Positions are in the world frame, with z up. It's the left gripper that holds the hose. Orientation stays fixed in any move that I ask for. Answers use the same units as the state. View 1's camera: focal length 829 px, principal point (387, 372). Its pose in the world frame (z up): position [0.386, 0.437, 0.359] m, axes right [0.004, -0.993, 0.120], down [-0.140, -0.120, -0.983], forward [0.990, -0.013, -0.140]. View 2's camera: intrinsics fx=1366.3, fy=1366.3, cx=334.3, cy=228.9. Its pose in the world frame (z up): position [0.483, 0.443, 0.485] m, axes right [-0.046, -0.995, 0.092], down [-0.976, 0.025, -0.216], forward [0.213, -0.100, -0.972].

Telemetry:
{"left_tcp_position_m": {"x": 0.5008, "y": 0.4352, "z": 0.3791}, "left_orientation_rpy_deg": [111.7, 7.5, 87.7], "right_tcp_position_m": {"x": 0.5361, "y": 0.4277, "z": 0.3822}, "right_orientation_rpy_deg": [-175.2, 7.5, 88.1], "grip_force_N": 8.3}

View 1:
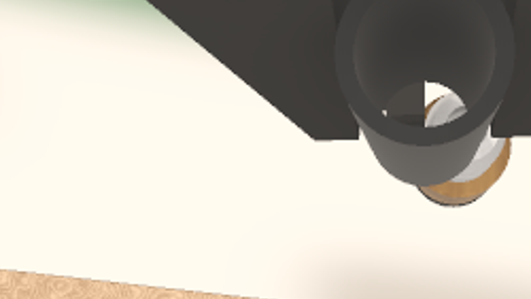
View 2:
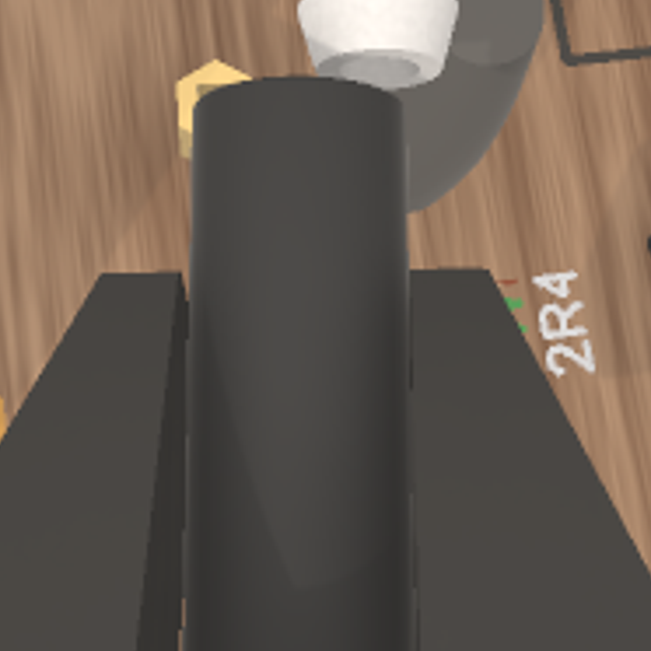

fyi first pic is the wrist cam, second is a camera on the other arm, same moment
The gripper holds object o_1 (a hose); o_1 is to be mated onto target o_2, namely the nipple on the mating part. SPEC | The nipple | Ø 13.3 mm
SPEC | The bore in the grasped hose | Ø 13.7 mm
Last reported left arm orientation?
[111.7, 7.5, 87.7]
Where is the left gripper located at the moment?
{"x": 0.5008, "y": 0.4352, "z": 0.3791}
